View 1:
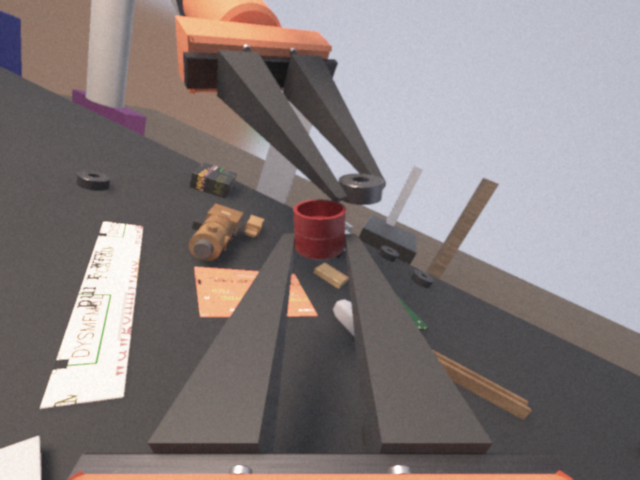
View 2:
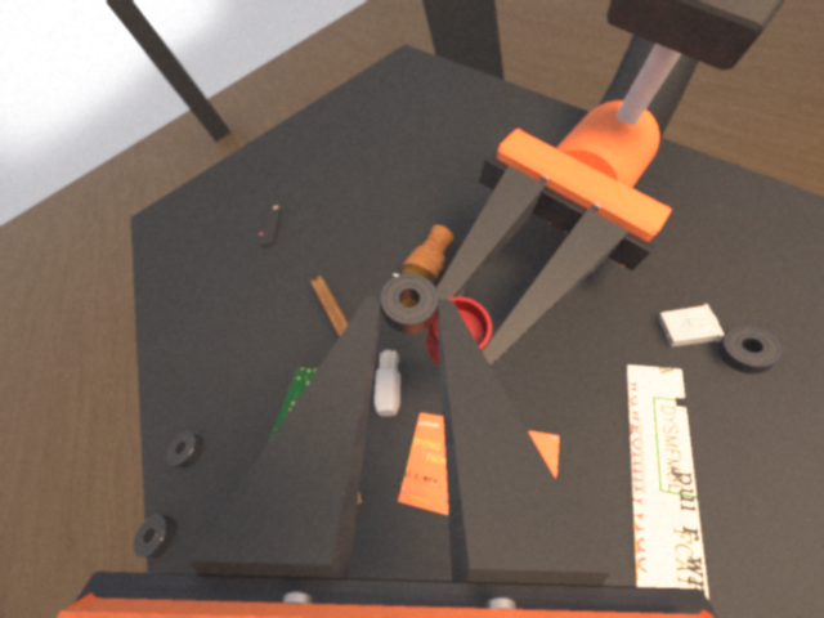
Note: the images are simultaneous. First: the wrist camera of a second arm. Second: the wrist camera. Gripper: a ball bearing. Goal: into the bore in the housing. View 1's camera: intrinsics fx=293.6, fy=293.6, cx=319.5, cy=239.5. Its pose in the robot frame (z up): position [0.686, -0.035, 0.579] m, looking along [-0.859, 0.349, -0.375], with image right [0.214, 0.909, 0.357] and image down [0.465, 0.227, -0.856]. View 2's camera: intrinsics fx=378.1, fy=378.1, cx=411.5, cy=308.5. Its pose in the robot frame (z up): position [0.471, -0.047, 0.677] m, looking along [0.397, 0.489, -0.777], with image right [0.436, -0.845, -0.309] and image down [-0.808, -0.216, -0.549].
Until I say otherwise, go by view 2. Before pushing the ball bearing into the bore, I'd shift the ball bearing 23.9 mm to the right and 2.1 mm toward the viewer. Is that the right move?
Yes. It's already straight, so go ahead.
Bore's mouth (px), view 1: [320, 208]
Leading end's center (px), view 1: [359, 196]
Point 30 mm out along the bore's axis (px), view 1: [320, 151]
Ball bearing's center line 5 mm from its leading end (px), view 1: [360, 188]
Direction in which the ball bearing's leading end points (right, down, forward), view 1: [-0.02, 0.88, 0.48]
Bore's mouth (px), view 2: [460, 324]
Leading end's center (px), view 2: [409, 308]
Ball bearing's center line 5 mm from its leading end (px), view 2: [409, 303]
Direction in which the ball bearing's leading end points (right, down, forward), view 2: [-0.01, 0.45, 0.90]
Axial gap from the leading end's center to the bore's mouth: 3.2 mm
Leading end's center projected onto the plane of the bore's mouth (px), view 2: [409, 311]
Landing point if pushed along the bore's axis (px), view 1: [359, 202]
